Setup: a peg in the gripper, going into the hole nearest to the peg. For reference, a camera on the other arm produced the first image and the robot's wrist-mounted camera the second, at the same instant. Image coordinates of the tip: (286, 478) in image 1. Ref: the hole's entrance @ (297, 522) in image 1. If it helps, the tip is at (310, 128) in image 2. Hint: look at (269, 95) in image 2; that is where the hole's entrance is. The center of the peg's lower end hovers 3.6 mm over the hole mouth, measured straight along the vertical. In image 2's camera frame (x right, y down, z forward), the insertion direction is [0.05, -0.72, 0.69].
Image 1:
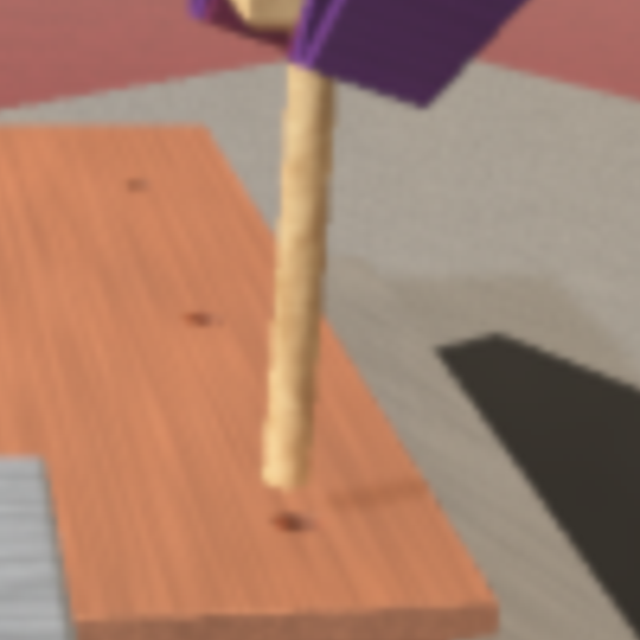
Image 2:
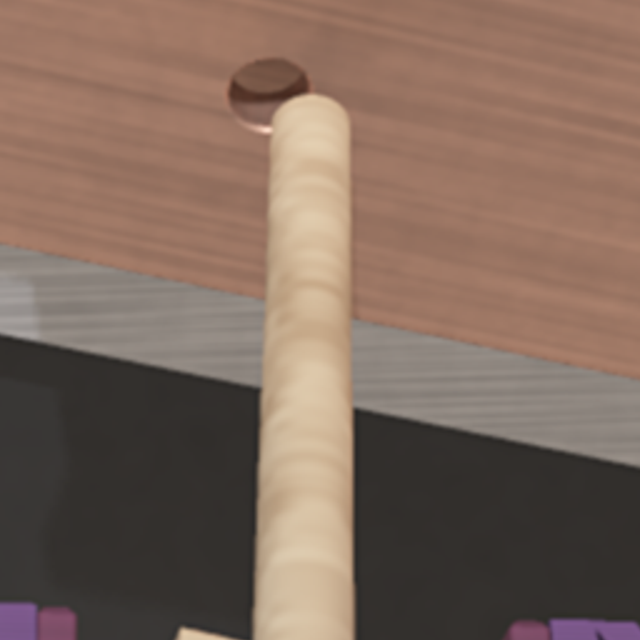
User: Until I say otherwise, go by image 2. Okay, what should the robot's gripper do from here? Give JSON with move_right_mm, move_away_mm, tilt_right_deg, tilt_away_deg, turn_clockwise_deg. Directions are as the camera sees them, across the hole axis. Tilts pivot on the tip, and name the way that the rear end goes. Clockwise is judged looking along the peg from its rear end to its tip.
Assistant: {"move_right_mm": -2.1, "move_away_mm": 0.1, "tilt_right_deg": 3, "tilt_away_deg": 1, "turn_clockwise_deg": 0}
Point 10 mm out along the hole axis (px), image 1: (302, 422)
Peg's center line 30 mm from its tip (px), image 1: (306, 173)
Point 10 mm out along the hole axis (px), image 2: (276, 205)
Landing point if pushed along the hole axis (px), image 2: (307, 89)
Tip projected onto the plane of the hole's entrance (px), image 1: (284, 514)
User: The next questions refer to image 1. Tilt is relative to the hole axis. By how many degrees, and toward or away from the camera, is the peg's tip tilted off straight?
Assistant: 3 degrees, away from the camera.
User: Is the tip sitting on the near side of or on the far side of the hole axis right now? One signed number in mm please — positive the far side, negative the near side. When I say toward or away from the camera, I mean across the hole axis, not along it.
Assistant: 1.7
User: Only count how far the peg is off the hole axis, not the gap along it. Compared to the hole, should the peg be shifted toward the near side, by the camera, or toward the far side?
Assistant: Toward the near side, 1.7 mm.
